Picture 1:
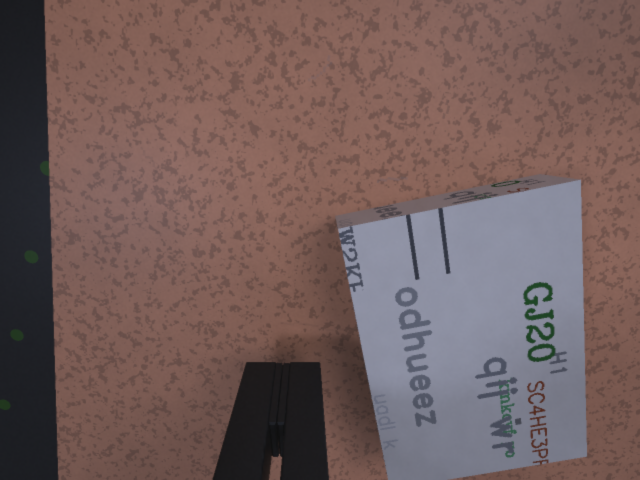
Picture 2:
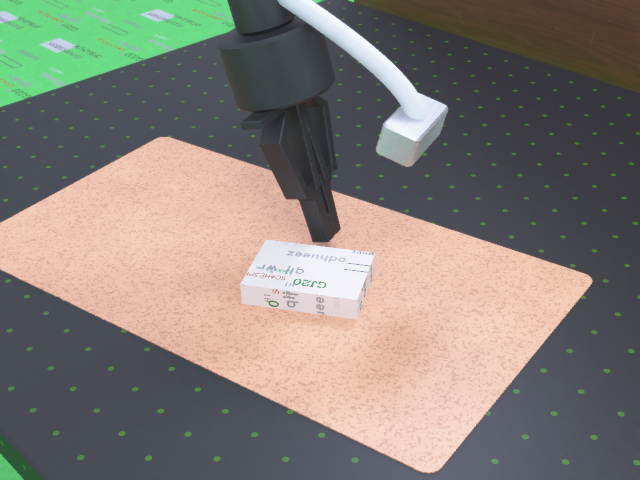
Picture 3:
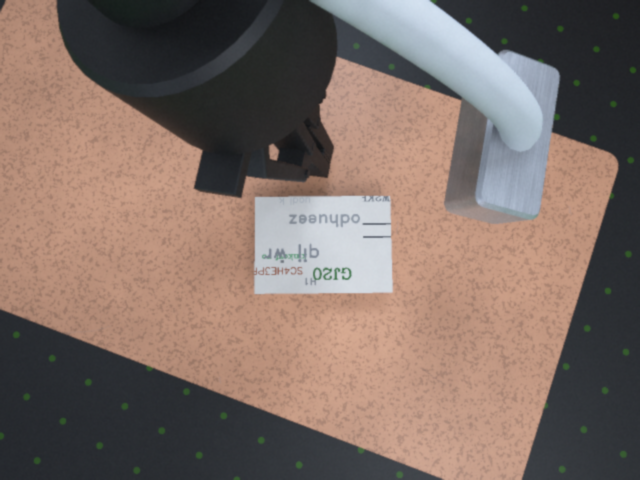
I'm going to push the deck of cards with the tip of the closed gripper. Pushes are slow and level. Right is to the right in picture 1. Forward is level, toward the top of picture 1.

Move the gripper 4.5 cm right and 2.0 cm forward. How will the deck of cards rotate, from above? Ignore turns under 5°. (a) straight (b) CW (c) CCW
b

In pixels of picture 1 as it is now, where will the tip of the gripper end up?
[438, 317]

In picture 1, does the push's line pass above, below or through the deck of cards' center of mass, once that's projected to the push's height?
Above it
